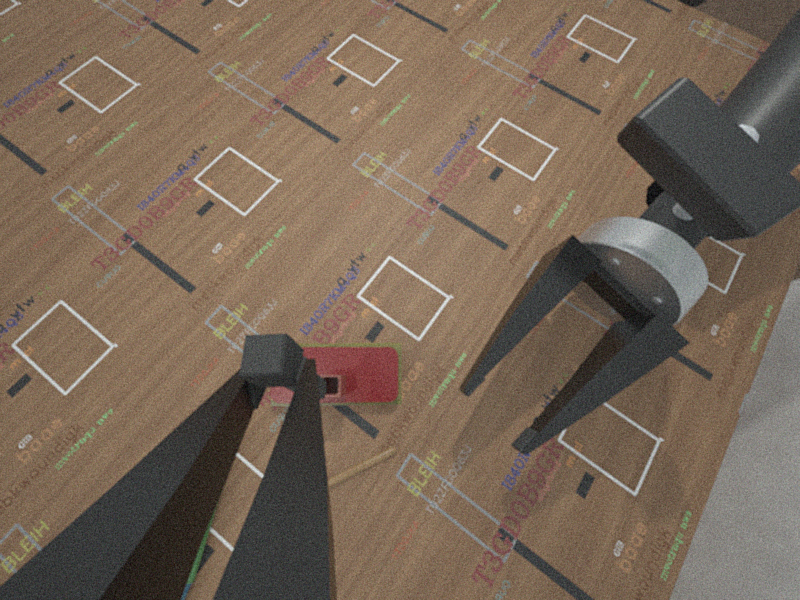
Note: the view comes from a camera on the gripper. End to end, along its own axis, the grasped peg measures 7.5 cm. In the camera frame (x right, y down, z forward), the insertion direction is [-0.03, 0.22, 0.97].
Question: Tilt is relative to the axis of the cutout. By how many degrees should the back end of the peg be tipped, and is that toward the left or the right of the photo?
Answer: 3.1°, toward the right.
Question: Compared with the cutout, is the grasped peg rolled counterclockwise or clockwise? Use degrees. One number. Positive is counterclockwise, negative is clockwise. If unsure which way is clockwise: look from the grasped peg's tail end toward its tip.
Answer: 1.4
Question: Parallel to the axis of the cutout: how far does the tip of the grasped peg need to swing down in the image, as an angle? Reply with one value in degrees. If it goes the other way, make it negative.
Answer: -11.5
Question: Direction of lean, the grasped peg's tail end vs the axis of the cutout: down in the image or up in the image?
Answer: up
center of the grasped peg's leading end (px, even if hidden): (316, 389)
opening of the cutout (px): (329, 385)
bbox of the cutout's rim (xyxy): [320, 376, 338, 395]
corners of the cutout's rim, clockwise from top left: (321, 376), (338, 376), (338, 394), (320, 395)
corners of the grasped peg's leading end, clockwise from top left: (308, 381), (325, 380), (324, 398), (307, 398)
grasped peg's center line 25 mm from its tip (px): (303, 380)
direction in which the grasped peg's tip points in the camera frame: [0.03, 0.41, 0.91]
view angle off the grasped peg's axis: 17.7°
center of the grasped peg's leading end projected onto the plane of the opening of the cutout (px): (330, 387)
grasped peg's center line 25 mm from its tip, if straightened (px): (305, 391)
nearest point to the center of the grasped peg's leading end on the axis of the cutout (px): (316, 388)
